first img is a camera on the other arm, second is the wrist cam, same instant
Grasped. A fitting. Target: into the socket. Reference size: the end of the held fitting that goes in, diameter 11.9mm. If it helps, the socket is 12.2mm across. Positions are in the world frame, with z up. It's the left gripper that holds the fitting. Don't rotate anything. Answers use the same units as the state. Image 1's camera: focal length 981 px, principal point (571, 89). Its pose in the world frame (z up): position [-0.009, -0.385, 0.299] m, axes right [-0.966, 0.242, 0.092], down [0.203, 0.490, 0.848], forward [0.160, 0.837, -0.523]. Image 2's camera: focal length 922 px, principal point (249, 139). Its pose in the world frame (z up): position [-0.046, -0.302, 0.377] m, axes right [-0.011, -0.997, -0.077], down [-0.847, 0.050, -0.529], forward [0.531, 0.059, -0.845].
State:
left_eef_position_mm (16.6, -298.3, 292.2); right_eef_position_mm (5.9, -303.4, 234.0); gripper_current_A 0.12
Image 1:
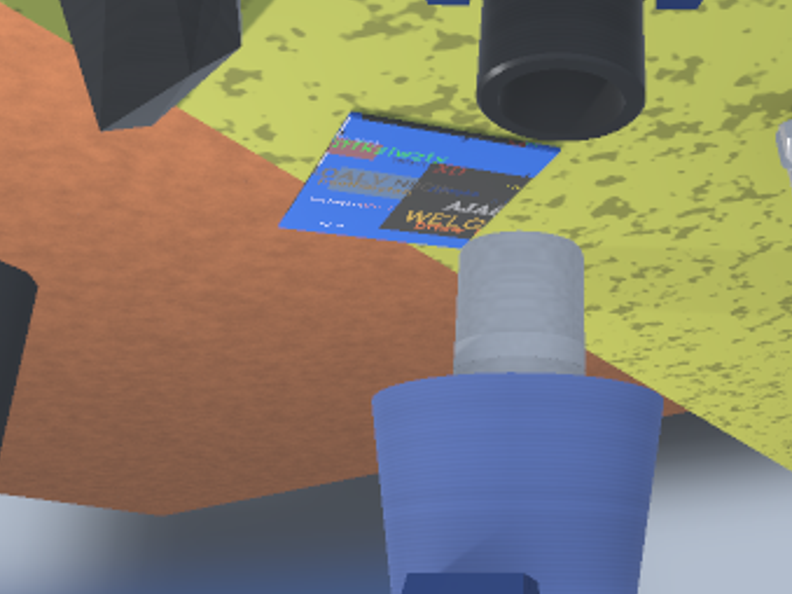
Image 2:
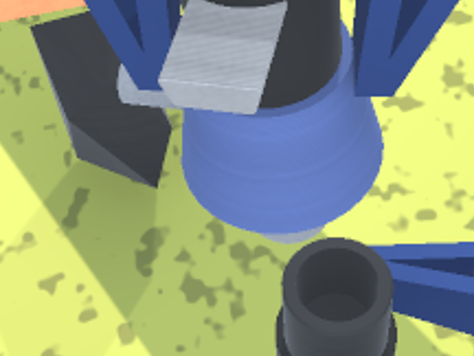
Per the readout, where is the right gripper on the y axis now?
-303.4 mm
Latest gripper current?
0.12 A
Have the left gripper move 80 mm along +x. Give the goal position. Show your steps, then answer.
Now at (16.6, -298.3, 292.2)
Move by (80.0, 0.0, 0.0)
x: 16.6 + 80.0 = 96.6
y: -298.3 + 0.0 = -298.3
z: 292.2 + 0.0 = 292.2
Final answer: (96.6, -298.3, 292.2)
